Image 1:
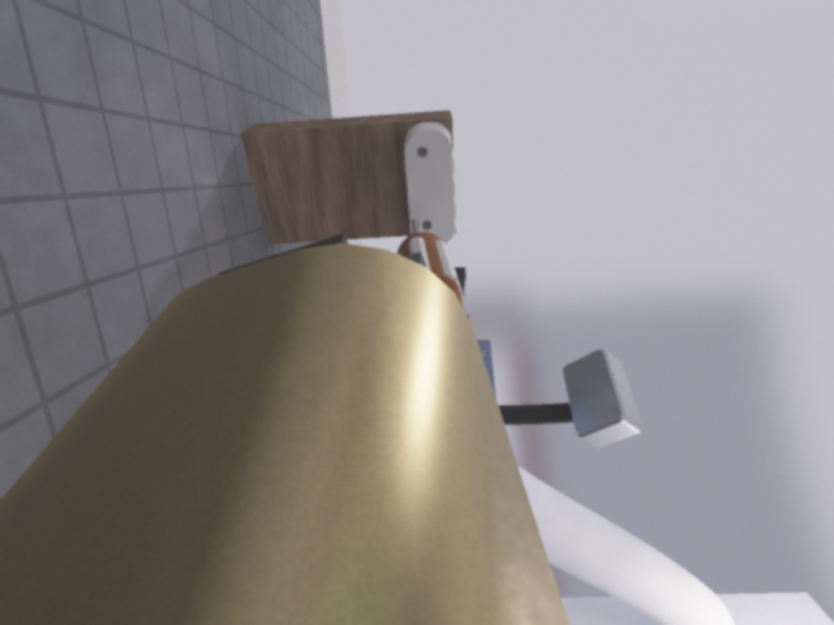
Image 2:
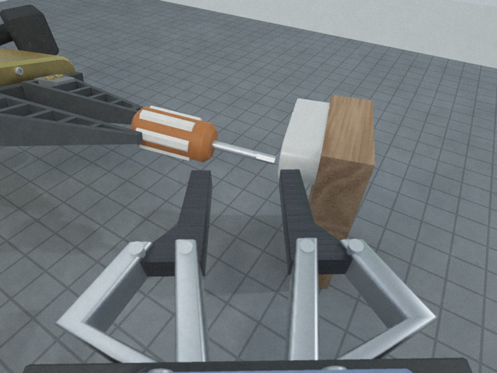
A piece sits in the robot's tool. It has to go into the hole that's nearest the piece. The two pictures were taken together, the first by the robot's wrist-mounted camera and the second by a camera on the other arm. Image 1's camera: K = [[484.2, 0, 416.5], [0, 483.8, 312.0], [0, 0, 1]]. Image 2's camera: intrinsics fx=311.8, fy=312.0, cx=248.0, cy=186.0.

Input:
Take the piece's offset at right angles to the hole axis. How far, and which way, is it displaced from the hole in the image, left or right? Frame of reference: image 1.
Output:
5.8 mm left
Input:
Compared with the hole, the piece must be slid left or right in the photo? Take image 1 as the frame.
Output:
Right
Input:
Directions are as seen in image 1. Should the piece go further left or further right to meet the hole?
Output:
right
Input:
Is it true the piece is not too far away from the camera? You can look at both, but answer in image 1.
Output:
Yes
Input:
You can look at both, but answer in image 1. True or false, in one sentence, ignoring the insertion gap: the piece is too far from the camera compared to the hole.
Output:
False, it is not too far from the camera.
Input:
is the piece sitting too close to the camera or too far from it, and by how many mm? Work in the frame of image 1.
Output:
too close to the camera, 3.2 mm
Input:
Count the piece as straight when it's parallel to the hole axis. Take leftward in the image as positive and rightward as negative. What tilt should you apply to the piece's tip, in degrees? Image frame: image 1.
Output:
-5.6°
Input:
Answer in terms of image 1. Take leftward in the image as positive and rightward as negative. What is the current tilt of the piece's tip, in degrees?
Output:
5.6°
